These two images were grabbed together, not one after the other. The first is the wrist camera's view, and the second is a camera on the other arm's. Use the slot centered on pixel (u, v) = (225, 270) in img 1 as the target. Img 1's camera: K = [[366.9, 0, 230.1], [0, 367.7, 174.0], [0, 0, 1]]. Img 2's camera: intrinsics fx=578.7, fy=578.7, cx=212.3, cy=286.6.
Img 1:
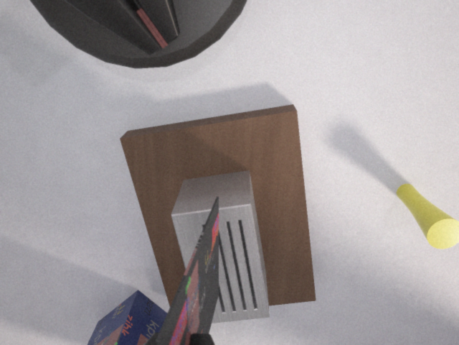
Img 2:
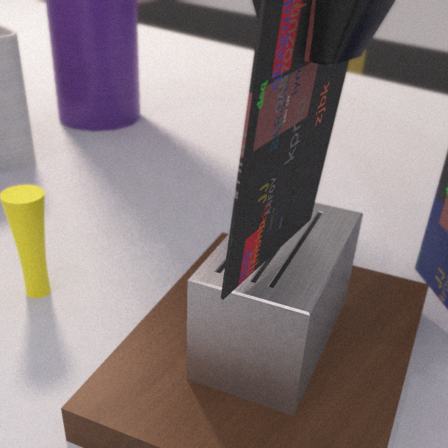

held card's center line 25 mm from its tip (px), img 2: [283, 186]
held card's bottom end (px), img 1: [217, 248]
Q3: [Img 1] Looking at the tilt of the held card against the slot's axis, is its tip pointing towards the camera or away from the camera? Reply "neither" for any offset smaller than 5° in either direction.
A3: neither
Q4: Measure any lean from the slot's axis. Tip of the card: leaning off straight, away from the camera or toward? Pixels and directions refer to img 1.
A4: Away
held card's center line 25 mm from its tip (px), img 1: [207, 279]
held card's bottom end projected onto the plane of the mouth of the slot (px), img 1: [218, 244]
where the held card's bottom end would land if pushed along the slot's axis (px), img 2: [269, 263]
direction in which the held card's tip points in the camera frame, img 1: [0.13, -0.34, 0.93]
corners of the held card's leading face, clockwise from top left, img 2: [223, 296], [306, 220], [308, 221], [225, 297]
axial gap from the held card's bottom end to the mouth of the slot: 2.9 mm
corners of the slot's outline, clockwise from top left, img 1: [214, 225], [217, 225], [235, 310], [232, 310]
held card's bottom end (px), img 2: [269, 255]
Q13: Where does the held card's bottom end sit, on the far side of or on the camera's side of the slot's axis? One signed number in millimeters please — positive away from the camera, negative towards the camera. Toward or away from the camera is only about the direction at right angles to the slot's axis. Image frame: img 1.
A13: -14.7
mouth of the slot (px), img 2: [282, 241]
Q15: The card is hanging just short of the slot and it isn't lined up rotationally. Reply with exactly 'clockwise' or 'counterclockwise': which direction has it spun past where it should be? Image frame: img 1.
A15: clockwise
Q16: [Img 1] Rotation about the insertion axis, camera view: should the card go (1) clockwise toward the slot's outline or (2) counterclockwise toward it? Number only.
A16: 2
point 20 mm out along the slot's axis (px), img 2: [288, 186]
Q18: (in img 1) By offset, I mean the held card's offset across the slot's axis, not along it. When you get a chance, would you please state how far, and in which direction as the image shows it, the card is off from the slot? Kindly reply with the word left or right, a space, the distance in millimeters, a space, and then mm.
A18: left 4.7 mm
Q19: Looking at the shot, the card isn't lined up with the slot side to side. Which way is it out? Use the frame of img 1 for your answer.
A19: Left
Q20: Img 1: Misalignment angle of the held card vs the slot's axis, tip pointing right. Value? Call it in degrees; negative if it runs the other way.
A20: 6
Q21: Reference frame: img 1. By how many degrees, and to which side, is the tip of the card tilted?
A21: 6° to the right
